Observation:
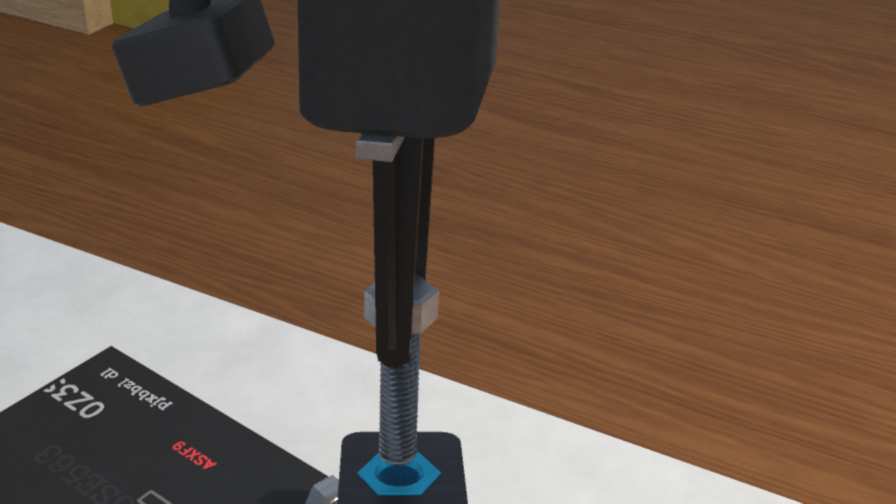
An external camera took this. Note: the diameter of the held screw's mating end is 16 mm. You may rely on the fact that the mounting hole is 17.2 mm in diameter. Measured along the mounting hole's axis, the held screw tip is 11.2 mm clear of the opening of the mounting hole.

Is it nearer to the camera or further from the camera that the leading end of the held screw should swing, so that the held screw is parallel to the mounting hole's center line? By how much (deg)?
2.7° nearer

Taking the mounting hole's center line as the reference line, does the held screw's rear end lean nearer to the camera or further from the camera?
Nearer

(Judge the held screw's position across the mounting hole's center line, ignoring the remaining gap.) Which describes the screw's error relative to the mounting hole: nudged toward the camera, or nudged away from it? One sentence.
It's nudged toward the camera.

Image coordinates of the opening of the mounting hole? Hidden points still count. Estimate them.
(399, 472)

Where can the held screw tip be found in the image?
(397, 454)

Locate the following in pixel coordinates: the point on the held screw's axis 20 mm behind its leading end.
(398, 414)

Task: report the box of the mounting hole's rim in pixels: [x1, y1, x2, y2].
[379, 461, 419, 483]

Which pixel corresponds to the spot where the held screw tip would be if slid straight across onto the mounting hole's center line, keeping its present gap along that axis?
(399, 449)

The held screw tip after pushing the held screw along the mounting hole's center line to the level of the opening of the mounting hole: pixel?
(397, 477)

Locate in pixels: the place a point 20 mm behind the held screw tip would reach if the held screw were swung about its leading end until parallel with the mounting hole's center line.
(398, 412)
